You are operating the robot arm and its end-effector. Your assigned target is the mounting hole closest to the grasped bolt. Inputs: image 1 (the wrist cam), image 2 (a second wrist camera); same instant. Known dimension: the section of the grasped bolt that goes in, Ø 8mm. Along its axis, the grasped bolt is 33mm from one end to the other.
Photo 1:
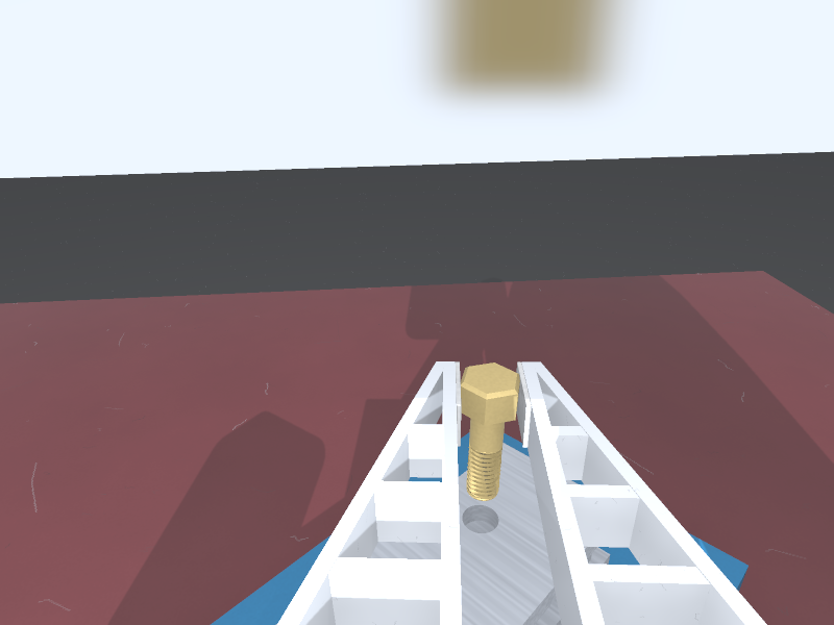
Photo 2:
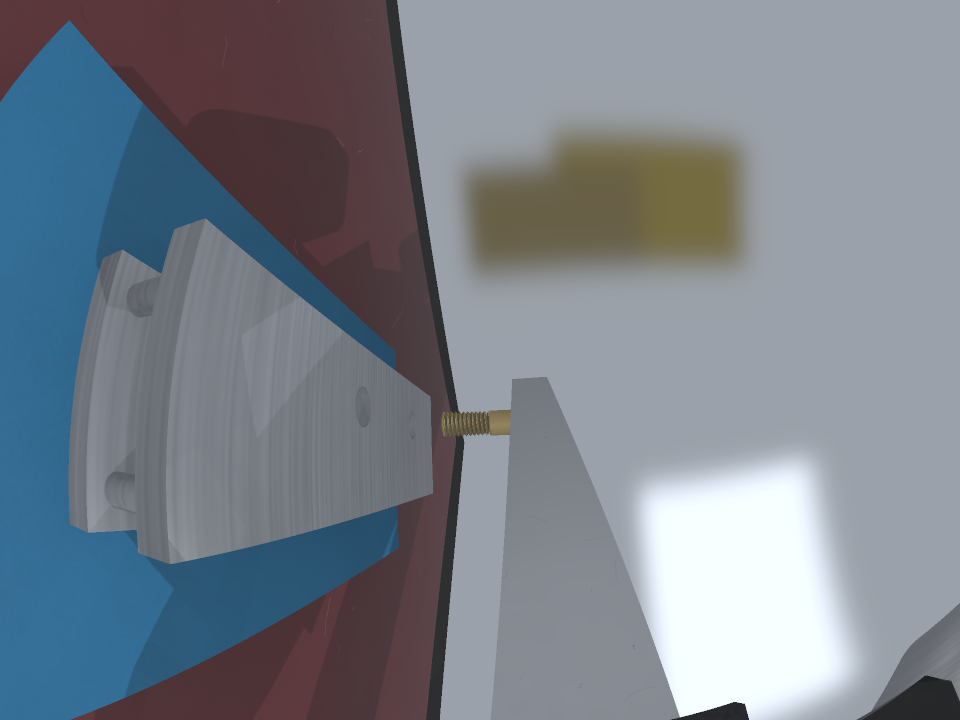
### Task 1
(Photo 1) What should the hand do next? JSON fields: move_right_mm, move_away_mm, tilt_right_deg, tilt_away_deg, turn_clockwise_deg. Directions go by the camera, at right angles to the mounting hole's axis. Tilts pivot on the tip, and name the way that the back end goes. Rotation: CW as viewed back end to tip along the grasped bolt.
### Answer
{"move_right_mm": -0.1, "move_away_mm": 0.2, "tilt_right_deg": -1, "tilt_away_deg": 0, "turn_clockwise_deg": 0}
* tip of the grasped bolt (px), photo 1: (482, 489)
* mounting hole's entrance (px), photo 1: (480, 518)
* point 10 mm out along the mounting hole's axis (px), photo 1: (481, 489)
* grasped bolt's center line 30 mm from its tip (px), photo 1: (490, 388)
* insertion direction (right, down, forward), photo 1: [0.02, 0.89, 0.45]
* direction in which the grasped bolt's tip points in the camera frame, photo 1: [0.00, 0.89, 0.45]
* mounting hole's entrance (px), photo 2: (412, 424)
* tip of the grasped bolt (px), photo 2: (443, 424)
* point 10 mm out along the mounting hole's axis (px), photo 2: (443, 423)
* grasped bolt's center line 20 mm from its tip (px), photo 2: (507, 422)
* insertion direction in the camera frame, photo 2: [-0.99, 0.06, 0.09]
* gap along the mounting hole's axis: 10.1 mm
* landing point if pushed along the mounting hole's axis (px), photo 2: (412, 425)
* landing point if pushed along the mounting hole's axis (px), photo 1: (480, 519)

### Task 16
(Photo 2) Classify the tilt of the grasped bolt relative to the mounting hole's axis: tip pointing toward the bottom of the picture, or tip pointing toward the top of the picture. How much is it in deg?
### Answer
up, 1 degree
